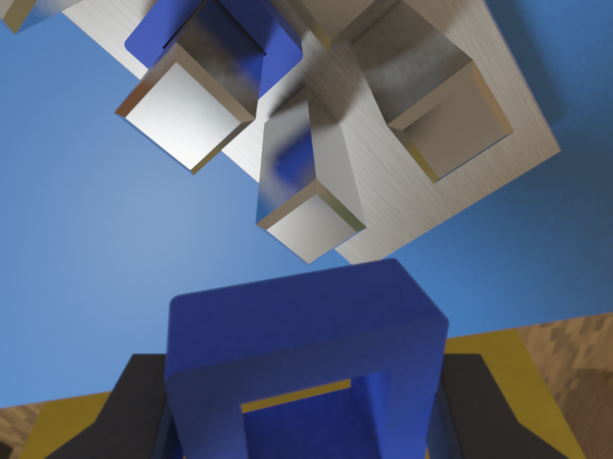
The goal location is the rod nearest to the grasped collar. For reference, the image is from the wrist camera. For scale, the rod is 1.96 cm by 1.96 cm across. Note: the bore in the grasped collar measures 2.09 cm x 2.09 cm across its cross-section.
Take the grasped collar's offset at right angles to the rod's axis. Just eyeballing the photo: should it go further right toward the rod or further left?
It should go further right.

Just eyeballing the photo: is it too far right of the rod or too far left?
It's too far left.

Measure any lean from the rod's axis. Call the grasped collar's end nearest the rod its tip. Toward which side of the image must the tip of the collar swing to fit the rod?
Right

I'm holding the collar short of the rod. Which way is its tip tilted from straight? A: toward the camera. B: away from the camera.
B
